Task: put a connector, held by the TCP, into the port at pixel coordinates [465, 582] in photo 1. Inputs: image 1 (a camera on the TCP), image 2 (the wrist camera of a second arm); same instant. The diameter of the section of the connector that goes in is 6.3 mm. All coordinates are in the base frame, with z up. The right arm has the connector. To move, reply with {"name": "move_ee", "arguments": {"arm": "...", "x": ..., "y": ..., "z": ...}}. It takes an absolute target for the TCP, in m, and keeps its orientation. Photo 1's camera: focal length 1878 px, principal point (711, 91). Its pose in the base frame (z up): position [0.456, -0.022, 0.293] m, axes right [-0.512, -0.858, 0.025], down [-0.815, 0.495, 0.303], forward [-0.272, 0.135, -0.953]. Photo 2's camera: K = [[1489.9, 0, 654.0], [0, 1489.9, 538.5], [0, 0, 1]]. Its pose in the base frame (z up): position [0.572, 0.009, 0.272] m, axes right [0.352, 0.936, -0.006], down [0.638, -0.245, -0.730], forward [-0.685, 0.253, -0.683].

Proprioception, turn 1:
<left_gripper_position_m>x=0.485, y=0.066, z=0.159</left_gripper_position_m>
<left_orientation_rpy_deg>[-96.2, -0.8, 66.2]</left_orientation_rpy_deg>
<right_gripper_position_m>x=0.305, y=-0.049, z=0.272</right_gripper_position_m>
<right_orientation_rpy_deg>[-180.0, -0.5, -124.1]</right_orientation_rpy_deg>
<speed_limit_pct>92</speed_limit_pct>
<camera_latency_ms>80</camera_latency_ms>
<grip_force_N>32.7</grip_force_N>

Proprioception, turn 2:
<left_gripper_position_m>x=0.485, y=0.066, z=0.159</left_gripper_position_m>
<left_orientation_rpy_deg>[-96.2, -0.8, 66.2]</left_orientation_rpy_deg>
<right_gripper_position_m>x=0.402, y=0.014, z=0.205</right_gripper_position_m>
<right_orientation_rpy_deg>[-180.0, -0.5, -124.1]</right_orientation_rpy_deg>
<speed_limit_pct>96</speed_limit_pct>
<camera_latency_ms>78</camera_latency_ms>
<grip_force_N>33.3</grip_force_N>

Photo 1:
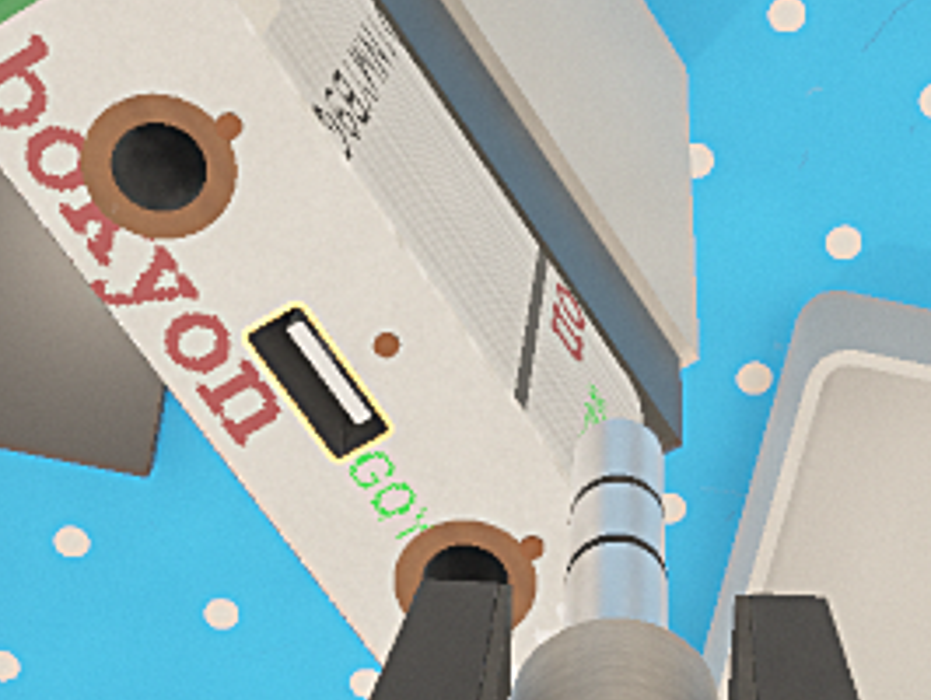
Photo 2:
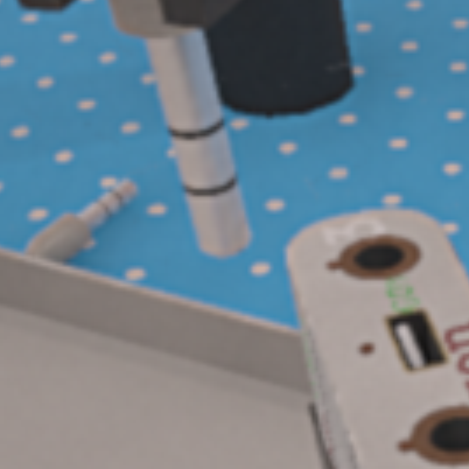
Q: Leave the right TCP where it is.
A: {"name": "move_ee", "arguments": {"arm": "right", "x": 0.402, "y": 0.014, "z": 0.205}}
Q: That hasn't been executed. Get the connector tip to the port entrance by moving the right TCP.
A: {"name": "move_ee", "arguments": {"arm": "right", "x": 0.393, "y": 0.034, "z": 0.194}}
